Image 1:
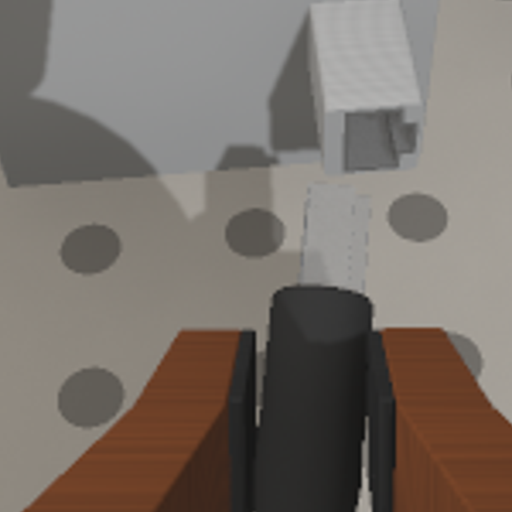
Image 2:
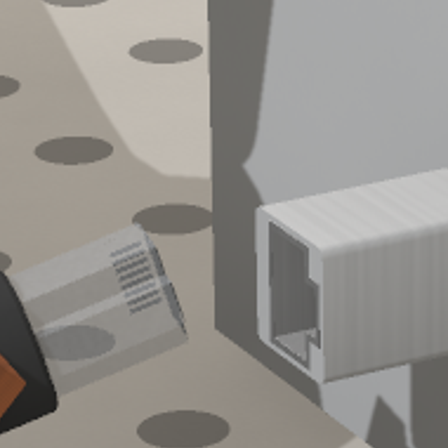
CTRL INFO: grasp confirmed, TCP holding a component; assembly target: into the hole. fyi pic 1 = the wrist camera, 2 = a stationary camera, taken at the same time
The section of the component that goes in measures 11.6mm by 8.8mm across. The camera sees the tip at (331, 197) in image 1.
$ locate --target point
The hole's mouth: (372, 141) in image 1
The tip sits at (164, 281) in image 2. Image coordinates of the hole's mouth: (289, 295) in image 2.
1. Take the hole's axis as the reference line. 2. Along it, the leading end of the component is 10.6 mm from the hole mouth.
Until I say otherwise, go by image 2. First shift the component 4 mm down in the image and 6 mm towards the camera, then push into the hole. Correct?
No. Tilt the component's tail end 10.6° up in the image and 17.0° towards the camera, pivoting on its tip. Then make that move, and slide it straight in.
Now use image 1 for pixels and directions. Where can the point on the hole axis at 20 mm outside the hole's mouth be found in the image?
(392, 252)
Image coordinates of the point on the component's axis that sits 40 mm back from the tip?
(306, 487)
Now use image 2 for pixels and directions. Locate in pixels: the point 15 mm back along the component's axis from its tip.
(30, 338)
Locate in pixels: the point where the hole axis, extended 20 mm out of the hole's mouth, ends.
(113, 333)
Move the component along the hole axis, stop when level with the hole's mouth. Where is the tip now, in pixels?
(255, 262)
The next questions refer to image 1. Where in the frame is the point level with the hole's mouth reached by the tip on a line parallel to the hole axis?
(323, 140)
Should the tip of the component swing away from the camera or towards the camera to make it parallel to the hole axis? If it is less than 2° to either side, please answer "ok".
Away
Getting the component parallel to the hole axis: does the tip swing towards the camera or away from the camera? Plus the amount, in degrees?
Away, 15.7°
